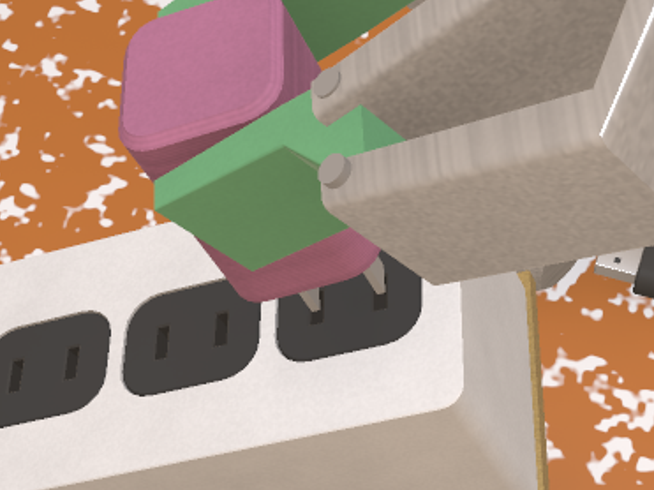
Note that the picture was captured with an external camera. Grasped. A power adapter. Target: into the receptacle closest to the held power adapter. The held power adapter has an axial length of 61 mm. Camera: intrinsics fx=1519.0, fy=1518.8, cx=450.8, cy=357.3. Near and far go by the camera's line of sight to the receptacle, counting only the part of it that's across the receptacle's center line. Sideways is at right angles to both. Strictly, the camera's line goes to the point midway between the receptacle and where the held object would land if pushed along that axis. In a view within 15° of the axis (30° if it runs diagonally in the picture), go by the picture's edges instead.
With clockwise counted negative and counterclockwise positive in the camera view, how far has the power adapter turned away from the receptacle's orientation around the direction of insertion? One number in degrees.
+3°
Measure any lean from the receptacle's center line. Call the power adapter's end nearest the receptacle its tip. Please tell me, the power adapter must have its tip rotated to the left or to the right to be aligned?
To the right.
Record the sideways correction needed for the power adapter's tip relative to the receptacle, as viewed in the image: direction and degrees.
Right, 2°
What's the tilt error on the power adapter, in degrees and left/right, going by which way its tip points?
2° left
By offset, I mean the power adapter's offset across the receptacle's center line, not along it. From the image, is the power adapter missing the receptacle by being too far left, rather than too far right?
No
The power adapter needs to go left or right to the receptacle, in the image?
Left
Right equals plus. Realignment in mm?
-1.2 mm
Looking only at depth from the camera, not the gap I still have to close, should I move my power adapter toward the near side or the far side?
Toward the far side.
